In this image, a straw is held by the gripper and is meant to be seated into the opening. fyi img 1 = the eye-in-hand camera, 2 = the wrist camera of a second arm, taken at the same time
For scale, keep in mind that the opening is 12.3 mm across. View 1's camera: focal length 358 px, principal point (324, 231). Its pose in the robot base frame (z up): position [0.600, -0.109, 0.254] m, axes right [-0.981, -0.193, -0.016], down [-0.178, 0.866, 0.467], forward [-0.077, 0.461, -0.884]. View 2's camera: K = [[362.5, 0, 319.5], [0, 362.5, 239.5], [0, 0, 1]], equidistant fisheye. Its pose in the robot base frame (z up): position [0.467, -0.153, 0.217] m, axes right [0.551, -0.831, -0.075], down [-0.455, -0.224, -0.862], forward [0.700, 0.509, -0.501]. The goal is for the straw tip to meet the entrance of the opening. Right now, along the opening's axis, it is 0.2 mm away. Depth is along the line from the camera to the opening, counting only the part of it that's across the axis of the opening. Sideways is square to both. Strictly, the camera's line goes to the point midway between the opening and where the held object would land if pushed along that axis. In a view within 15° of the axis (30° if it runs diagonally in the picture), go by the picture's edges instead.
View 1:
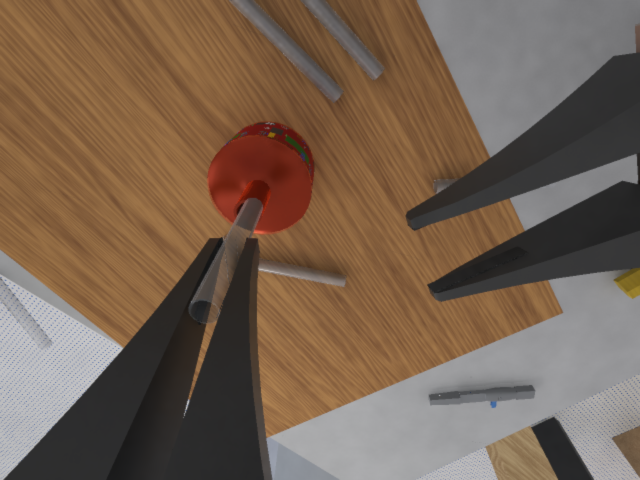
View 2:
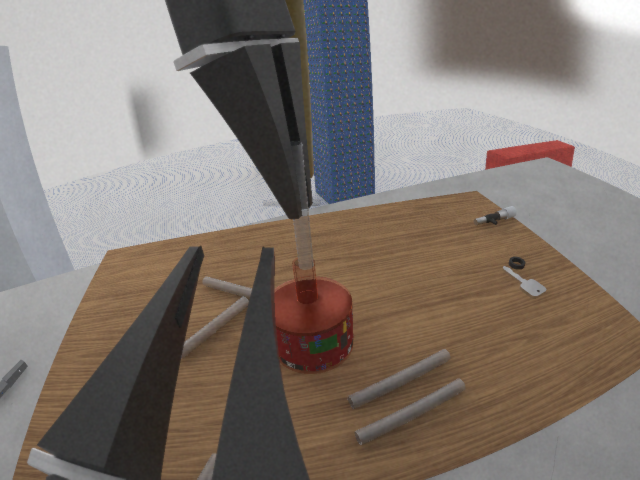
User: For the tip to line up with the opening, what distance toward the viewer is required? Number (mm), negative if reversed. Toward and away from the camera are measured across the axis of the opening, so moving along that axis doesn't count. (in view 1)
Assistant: -4.9

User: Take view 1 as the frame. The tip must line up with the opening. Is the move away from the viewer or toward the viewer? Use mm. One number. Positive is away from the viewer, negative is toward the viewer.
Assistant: 4.9

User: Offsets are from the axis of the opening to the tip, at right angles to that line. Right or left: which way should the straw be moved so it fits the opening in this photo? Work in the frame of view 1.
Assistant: left

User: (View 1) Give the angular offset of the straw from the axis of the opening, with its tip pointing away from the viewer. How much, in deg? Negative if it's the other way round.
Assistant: 0
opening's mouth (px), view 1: (247, 213)
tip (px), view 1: (253, 206)
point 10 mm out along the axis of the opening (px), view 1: (243, 221)
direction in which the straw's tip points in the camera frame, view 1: [0.02, -0.46, 0.89]
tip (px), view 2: (306, 265)
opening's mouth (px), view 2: (303, 262)
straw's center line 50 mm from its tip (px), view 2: (298, 197)
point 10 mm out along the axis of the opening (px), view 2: (301, 249)
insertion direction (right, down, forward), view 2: [0.08, 0.86, 0.50]
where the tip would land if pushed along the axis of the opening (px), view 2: (306, 265)
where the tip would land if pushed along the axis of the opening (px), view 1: (253, 206)

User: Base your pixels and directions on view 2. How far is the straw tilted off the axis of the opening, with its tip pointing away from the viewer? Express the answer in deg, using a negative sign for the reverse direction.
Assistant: 0
